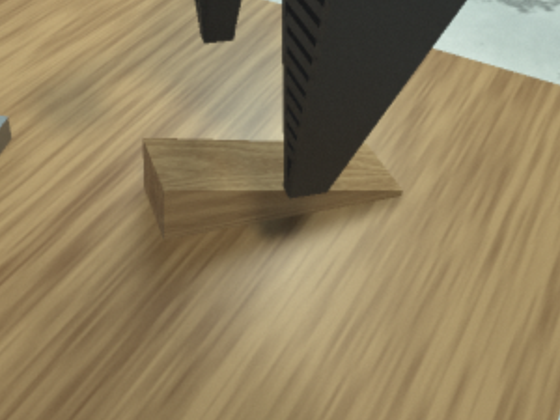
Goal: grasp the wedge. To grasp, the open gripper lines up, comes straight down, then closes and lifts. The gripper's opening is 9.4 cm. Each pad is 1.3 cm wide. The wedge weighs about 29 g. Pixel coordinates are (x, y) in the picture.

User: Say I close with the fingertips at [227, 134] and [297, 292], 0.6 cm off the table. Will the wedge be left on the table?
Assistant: No
